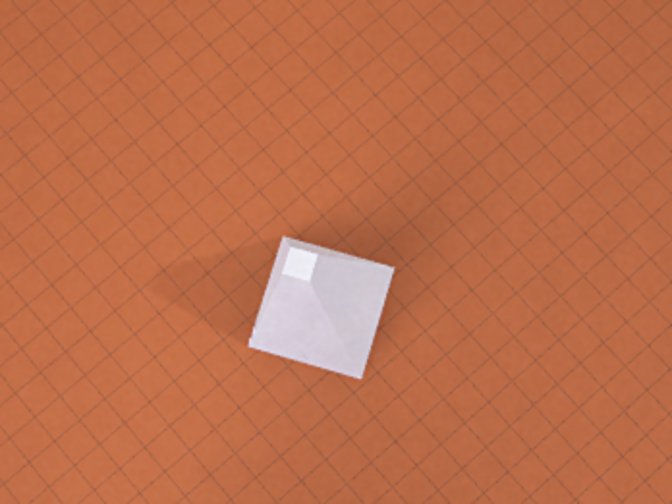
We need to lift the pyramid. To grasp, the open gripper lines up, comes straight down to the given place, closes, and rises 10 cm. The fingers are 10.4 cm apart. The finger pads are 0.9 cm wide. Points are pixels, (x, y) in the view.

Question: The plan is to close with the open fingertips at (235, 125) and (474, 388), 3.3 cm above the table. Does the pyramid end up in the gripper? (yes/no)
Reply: no
